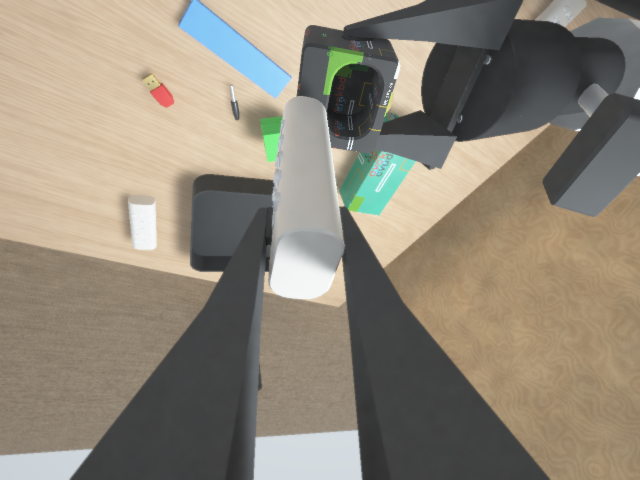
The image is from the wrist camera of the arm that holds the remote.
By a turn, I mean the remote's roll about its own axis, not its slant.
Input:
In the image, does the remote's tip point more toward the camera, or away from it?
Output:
away
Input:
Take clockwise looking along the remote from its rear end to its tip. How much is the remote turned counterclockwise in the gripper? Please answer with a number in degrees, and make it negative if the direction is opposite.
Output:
-12
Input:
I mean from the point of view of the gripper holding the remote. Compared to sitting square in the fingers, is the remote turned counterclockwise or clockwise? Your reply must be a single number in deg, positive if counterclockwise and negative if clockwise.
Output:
-12
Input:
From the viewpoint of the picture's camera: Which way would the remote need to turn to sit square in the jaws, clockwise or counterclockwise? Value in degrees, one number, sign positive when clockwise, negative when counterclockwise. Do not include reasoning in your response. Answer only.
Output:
-12
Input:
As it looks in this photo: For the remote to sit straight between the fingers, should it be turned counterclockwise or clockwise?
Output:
counterclockwise
